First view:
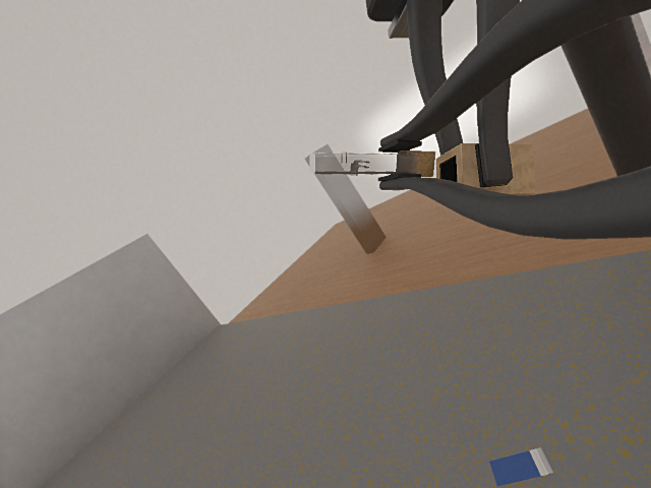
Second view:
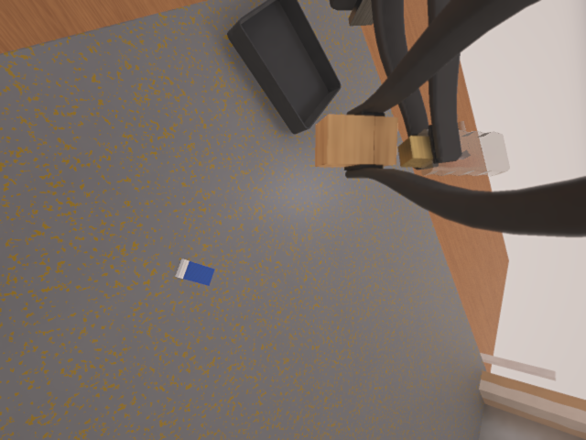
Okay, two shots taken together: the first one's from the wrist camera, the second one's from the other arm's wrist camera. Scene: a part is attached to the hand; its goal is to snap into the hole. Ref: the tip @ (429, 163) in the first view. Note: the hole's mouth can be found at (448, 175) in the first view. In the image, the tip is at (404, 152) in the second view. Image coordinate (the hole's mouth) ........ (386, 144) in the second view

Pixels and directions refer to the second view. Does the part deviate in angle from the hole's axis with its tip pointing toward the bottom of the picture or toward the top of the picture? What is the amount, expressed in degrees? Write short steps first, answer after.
Tip at (404, 152)
50 mm back along its center line: (494, 154)
If it were straight, that would be at (494, 154)
The difference has a component of 0.0 px toward the top of the picture
At about 2.05 px/mm, that's 0.0 / 2.05 = 0.0 mm
Its back end leans asin(0.0 / 50) = 0° that way
So: 0°
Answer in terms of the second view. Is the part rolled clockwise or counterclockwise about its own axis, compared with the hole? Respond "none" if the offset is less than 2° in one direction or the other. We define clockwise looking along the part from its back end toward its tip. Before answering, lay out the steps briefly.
Across its tip, its midline runs from (403, 141) to (406, 162)
Matched to the hole, that would run from (405, 140) to (404, 163)
So it's rolled about 18° clockwise
So: clockwise
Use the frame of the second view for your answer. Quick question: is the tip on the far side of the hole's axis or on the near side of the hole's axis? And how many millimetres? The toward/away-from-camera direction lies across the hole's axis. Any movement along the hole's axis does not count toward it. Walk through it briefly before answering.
The second view: tip at (404, 152), hole at (386, 144)
The first view: tip at (429, 163), hole at (448, 175)
Let g be the gap along the axis, d the offset away from the second view's camera, and s the offset downward in the second view
s ≈ 3.3 mm
In the second view it looks 8.9 mm out along the axis: 0.88 g - 0.47 d + 0.01 s = 8.9
In the first view it looks -5.0 mm across the axis (down is positive): 0.93 d + 0.38 s = -5.0
Solving: g = 6.5 mm, d = -6.7 mm
So: near side, 6.7 mm
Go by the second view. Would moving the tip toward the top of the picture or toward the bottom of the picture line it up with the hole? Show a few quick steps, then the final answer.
Tip at (404, 152), hole at (386, 144)
Gap along the axis ≈ 6.5 mm
Pushed straight in, it lands at (392, 151)
Its miss has a component of 7.0 px toward the bottom of the picture
Scale that way ≈ 2.14 px/mm
Offset = 7.0 / 2.14 = 3.3 mm
So: up
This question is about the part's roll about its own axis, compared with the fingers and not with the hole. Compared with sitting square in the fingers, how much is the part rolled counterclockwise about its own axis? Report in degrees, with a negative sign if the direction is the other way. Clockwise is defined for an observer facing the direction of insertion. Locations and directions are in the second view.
-10
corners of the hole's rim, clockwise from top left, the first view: (440, 164), (455, 156), (456, 186), (441, 192)
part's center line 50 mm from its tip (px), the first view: (319, 163)
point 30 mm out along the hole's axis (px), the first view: (382, 175)
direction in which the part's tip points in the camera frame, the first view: [0.99, -0.03, 0.15]
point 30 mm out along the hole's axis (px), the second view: (440, 146)
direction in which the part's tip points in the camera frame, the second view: [-0.98, 0.02, -0.18]
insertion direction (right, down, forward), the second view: [-0.98, 0.02, -0.18]
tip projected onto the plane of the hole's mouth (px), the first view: (442, 163)
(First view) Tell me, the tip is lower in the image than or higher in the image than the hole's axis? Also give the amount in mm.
higher, 4.9 mm
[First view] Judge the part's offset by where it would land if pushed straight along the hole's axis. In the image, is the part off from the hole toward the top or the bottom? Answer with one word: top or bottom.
top
